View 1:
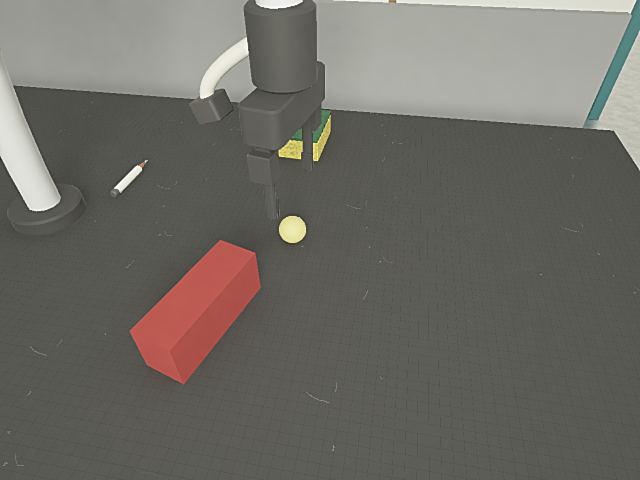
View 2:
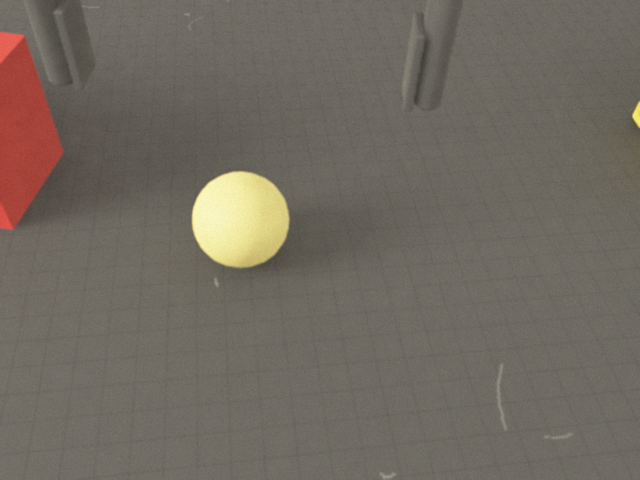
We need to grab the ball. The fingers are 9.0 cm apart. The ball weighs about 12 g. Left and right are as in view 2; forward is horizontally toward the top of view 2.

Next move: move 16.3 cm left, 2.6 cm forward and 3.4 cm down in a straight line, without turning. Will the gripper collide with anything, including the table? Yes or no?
Yes
